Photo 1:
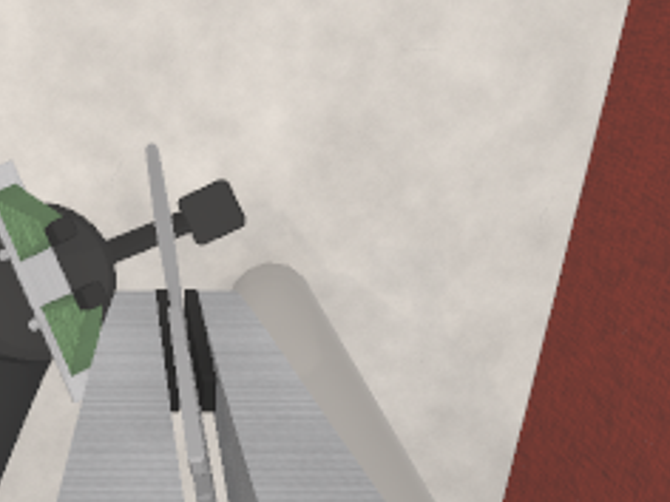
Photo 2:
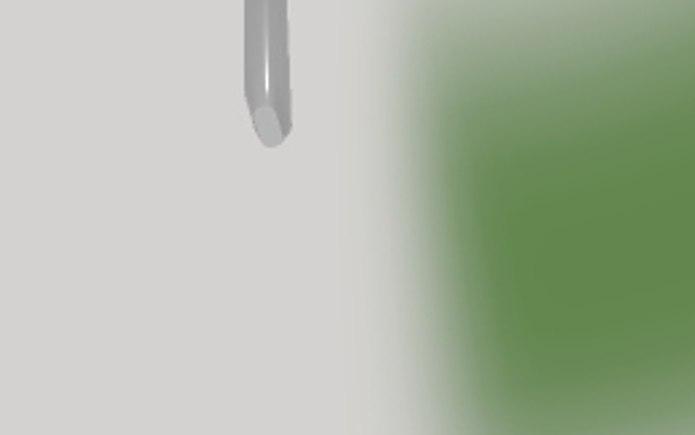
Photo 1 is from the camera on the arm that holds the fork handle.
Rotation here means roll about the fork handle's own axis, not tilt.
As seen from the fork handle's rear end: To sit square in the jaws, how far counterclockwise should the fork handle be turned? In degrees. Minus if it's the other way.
-12
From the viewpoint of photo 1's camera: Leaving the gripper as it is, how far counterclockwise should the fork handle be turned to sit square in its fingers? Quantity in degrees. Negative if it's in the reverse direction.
-12
